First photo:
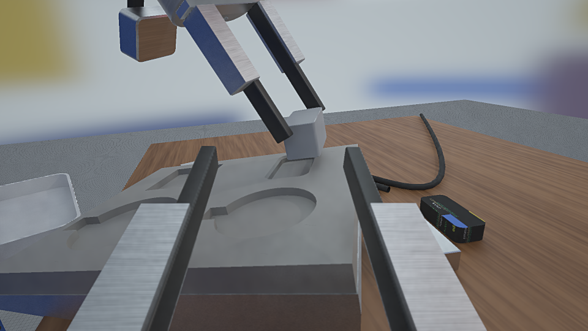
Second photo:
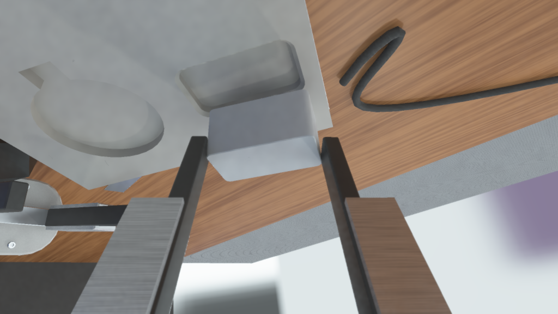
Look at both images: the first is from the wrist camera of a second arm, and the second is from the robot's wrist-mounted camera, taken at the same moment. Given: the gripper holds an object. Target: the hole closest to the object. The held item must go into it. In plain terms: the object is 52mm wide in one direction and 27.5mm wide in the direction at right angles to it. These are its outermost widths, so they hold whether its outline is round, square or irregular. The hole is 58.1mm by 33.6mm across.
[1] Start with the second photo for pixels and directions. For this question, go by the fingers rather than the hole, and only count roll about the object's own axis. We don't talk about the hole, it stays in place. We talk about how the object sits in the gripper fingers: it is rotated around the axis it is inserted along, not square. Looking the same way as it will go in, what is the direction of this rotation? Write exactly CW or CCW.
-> CCW
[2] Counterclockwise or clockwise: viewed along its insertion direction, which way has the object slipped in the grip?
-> It has slipped counterclockwise in the grip.
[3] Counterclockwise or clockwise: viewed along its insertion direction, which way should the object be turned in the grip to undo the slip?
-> It should be turned clockwise in the grip.
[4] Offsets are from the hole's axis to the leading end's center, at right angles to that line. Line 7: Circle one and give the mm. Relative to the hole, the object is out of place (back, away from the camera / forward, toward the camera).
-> Back, away from the camera, 13.5 mm
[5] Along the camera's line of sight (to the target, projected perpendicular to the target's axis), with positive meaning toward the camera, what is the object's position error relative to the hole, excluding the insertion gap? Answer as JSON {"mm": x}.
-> {"mm": -13.5}
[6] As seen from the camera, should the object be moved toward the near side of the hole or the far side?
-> near
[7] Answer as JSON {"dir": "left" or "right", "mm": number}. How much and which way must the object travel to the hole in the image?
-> {"dir": "left", "mm": 9.9}
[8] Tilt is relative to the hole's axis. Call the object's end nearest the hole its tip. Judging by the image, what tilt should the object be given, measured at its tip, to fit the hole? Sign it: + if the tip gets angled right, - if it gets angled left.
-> -3.3°
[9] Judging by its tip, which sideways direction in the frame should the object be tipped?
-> Left
